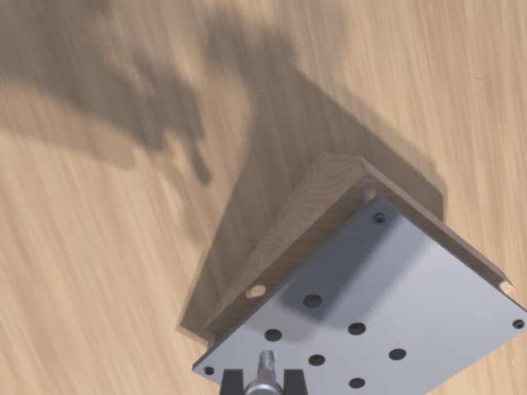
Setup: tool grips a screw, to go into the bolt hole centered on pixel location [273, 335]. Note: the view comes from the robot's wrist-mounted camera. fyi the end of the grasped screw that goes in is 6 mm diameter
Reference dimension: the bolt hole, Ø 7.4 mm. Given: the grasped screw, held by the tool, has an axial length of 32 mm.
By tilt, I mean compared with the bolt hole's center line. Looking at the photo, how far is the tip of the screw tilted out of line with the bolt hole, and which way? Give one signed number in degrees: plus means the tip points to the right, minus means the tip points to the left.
3°

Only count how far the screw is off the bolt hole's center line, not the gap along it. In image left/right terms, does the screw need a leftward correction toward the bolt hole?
No

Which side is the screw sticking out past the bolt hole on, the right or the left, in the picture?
left

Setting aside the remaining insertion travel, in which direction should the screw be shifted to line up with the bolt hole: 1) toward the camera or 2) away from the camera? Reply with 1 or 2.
2

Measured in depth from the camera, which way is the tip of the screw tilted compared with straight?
Away from the camera
